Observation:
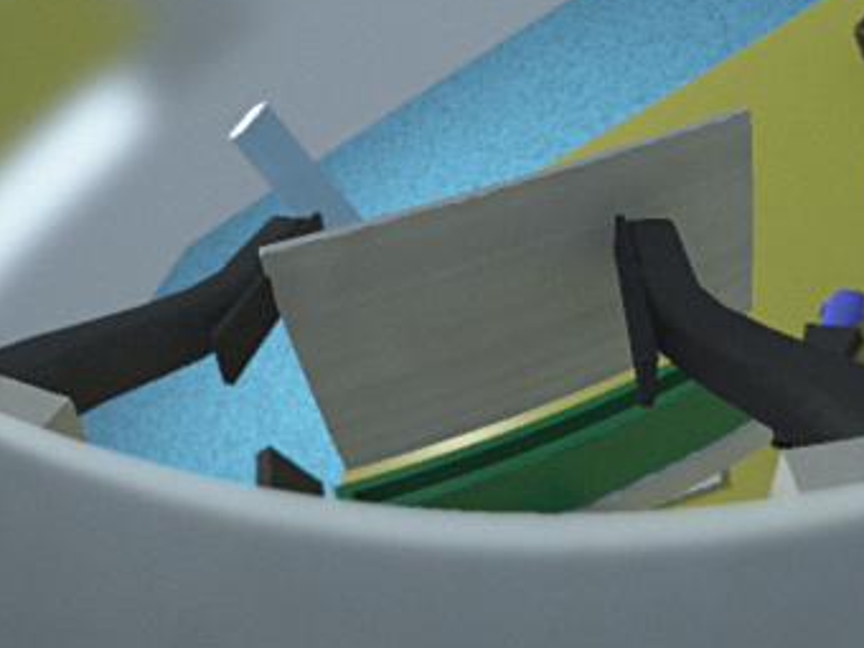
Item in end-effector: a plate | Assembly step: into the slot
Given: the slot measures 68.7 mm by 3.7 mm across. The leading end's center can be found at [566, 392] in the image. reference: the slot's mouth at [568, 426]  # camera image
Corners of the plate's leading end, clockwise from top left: [348, 460], [740, 308], [748, 313], [351, 471]
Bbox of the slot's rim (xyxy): [351, 337, 752, 509]
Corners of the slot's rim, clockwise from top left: [351, 492], [739, 337], [752, 347], [356, 509]
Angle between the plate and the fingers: 87°
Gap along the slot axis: 8 mm
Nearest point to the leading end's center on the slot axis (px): [563, 391]
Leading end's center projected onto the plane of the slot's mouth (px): [572, 426]
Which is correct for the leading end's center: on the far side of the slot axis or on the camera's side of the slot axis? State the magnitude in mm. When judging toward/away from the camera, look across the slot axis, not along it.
0 mm
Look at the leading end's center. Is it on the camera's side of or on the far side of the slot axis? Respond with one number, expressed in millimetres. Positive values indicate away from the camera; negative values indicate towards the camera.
0
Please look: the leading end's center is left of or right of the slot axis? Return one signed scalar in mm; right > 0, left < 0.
1
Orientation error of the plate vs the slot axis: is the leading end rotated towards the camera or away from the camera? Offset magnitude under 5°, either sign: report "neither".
neither
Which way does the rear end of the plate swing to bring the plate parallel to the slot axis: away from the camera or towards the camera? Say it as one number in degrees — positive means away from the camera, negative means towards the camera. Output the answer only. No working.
0
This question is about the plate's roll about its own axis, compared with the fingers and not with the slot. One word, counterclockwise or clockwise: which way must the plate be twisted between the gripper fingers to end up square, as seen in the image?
clockwise
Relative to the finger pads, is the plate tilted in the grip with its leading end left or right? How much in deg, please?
7° right
